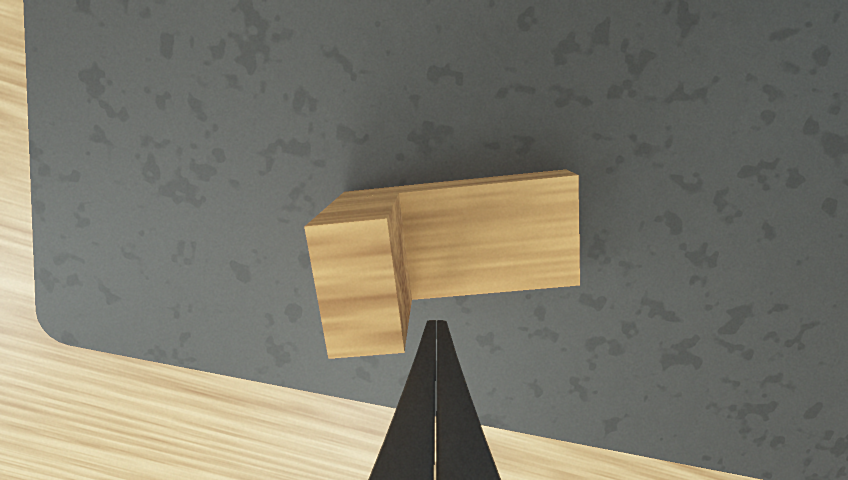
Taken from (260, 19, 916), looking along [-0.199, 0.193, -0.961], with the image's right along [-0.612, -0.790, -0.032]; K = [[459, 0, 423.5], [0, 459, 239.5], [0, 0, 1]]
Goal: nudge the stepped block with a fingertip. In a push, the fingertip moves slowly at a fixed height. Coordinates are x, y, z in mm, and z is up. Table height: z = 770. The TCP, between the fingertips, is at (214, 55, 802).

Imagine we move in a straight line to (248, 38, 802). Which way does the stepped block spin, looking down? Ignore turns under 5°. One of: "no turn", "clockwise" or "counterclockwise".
no turn

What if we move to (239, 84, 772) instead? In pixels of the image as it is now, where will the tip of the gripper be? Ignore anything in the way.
(321, 281)
